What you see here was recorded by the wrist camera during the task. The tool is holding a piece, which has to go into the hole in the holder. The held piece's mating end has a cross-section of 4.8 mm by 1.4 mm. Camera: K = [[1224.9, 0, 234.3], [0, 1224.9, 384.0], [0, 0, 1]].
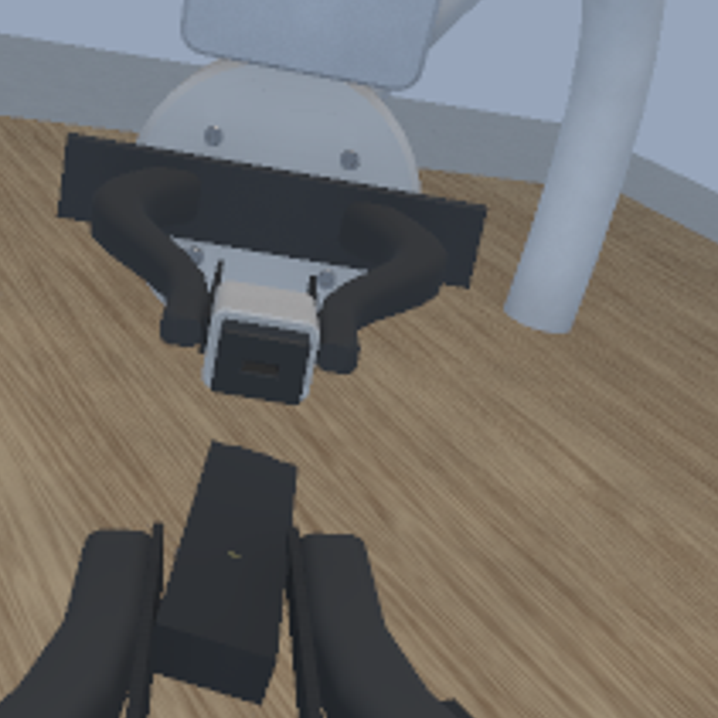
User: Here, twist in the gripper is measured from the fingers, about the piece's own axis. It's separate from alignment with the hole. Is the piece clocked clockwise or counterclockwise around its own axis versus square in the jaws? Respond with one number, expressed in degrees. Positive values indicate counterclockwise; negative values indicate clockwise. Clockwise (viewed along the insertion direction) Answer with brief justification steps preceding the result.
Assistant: Across its tip, its midline runs from [233, 449] to [271, 461]
Square in the fingers, that would run from [232, 454] to [272, 456]
So it's rolled about 15° clockwise
So: -15

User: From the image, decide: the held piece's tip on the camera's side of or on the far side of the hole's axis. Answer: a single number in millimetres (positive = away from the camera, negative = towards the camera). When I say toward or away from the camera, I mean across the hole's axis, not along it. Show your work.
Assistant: Tip at [252, 455], hole at [260, 368]
Gap along the axis ≈ 29.9 mm
Pushed straight in, it lands at [254, 378]
Its miss has a component of 10.4 px away from the camera
Scale that way ≈ 6.69 px/mm
Offset = 10.4 / 6.69 = 1.6 mm
So: 1.6

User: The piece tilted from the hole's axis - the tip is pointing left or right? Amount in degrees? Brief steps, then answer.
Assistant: Tip at [252, 455]
30 mm back along its center line: [229, 565]
If it were straight, that would be at [249, 569]
The difference has a component of 20.3 px left
At about 10.39 px/mm, that's 20.3 / 10.39 = 2.0 mm
Its tail end leans asin(2.0 / 30) = 4° that way, so its tip points right
So: right, 4°

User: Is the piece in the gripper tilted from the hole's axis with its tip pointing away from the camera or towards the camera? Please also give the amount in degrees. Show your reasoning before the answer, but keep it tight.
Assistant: Tip at [252, 455]
30 mm back along its center line: [229, 565]
If it were straight, that would be at [249, 569]
The difference has a component of 3.7 px towards the camera
At about 9.39 px/mm, that's 3.7 / 9.39 = 0.4 mm
Its tail end leans asin(0.4 / 30) = 1° that way, so its tip points away from the camera
So: away, 1°
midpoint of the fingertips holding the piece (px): [225, 552]
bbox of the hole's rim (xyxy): [241, 360, 279, 376]
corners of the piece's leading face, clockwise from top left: [234, 444], [273, 456], [270, 466], [231, 455]
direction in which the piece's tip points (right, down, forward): [0.09, -0.30, 0.95]
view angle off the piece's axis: 21°
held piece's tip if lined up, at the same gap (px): [259, 443]
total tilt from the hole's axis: 4°
